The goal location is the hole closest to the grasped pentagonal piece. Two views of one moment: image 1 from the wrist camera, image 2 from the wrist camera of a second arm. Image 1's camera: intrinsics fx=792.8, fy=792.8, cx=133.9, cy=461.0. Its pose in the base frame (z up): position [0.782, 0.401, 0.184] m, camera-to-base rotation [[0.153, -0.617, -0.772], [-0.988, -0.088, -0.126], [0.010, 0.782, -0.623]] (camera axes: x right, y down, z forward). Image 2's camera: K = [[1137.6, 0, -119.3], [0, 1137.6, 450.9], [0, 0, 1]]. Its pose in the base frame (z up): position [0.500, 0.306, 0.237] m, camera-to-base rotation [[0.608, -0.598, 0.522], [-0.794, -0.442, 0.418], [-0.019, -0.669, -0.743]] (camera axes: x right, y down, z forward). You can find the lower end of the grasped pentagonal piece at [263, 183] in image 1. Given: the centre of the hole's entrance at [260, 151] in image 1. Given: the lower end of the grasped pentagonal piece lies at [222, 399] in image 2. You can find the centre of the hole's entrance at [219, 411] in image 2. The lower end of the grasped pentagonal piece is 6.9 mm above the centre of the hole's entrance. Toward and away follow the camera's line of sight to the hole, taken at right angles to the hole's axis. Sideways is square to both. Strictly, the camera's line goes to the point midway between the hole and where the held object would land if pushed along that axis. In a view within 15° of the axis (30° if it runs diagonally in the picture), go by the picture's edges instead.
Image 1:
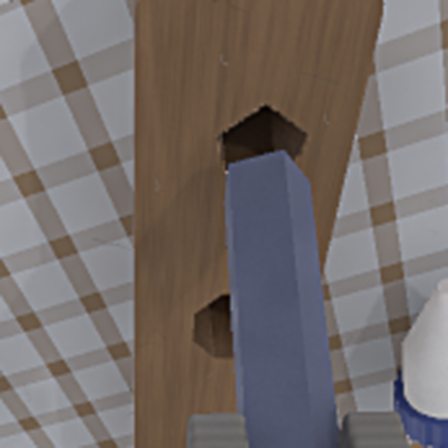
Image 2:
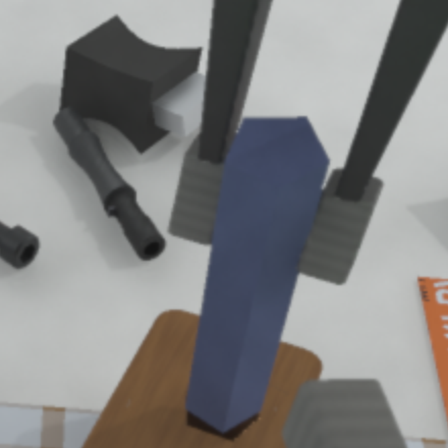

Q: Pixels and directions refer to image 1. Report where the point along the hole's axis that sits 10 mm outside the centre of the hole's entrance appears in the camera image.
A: [266, 178]
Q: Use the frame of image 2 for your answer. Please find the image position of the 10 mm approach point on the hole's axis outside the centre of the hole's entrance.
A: [228, 382]
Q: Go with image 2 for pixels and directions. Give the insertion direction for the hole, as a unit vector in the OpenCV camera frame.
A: [0.02, 0.67, 0.74]
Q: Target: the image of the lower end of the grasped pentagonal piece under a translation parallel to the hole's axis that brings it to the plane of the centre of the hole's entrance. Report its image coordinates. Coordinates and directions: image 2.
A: [216, 419]
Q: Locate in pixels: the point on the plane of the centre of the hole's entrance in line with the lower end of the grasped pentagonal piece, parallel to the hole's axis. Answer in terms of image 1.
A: [259, 164]
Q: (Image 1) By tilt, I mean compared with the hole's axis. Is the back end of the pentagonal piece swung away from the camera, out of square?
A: Yes
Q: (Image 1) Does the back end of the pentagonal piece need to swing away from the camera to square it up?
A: No
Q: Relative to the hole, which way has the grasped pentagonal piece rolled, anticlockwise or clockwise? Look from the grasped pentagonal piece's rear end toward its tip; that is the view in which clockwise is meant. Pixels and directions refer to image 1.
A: Clockwise
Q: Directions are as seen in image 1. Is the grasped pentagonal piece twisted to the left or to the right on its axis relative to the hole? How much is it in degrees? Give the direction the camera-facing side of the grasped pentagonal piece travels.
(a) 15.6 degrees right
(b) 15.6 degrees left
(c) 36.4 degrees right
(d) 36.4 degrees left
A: a
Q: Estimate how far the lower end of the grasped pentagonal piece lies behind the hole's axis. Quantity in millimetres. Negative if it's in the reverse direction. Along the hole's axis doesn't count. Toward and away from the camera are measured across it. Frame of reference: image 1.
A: 3
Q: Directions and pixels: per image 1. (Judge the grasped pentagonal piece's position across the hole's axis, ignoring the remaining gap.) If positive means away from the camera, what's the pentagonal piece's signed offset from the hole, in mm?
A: +3 mm
